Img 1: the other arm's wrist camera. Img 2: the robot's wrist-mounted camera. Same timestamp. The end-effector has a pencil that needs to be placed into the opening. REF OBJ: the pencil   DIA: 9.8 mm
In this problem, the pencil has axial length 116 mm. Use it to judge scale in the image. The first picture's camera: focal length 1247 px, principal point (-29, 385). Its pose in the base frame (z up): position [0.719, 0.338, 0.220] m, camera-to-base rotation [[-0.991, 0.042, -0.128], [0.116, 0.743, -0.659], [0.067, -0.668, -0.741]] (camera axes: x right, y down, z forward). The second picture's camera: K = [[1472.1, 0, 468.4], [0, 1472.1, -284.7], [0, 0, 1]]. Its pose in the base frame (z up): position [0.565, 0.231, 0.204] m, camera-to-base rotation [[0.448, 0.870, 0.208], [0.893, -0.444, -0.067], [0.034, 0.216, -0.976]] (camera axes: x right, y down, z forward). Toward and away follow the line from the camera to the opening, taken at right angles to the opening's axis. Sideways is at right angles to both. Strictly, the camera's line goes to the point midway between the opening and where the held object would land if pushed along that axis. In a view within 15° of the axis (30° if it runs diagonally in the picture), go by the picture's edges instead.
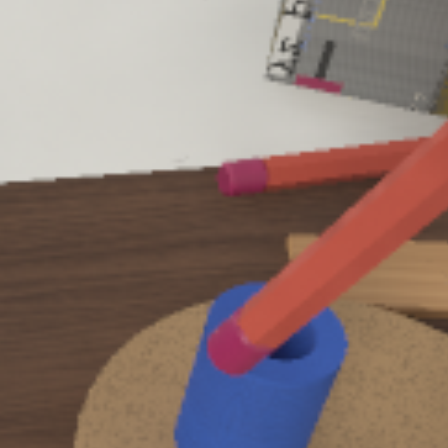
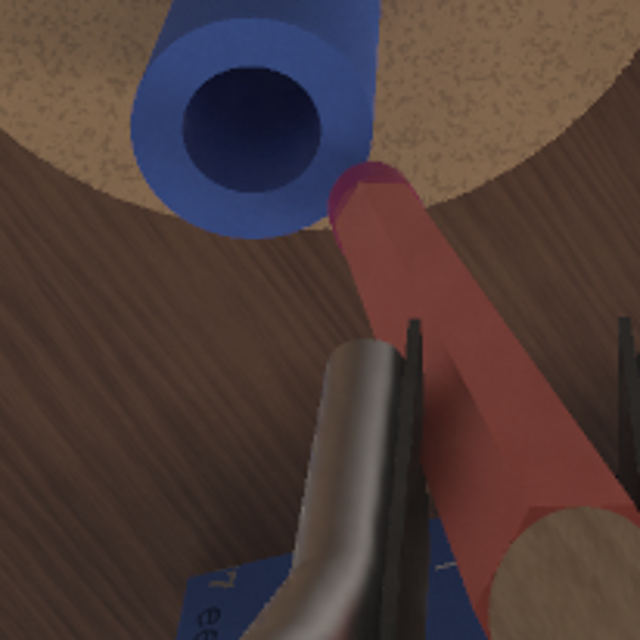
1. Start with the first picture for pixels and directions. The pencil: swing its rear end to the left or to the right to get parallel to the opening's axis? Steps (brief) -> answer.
Leading end at (227, 354)
50 mm back along its center line: (396, 208)
If it were straight, that would be at (296, 136)
The difference has a component of 117.8 px to the right
At about 6.61 px/mm, that's 117.8 / 6.61 = 17.8 mm
Its rear end leans asin(17.8 / 50) = 21° that way, so its leading end points to the left
Final answer: left

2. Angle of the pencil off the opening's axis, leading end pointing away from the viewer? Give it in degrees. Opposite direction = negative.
7

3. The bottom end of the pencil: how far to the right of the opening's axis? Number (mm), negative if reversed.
-7.4

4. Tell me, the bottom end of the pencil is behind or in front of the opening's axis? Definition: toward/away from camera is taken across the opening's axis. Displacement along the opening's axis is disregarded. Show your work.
The first picture: leading end at (227, 354), opening at (277, 331)
The second picture: leading end at (370, 204), opening at (251, 130)
Let g be the gap along the axis, d the offset away from the first picture's camera, and s the offset to the right in the first picture
s ≈ -7.4 mm
In the first picture it looks -7.1 mm out along the axis: 0.74 g + 0.67 d + 0.01 s = -7.1
In the second picture it looks 14.8 mm across the axis (right is positive): -0.98 d - 0.21 s = 14.8
Solving: g = 2.7 mm, d = -13.5 mm
Final answer: in front
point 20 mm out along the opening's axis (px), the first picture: (304, 254)
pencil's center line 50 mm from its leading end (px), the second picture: (429, 317)
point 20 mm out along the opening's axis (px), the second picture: (229, 228)
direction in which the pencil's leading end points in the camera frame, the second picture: [-0.16, 0.15, 0.98]
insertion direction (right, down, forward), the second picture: [-0.03, -0.22, 0.98]
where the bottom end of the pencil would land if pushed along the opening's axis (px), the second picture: (371, 190)
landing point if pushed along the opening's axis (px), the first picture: (223, 365)

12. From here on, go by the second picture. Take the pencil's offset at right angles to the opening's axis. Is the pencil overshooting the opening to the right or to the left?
right

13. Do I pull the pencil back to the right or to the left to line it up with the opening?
left

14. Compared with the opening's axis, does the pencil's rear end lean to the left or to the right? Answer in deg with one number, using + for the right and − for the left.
4

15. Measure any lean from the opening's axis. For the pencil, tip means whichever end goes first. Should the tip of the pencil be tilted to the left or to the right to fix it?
The tip should be tilted to the right.
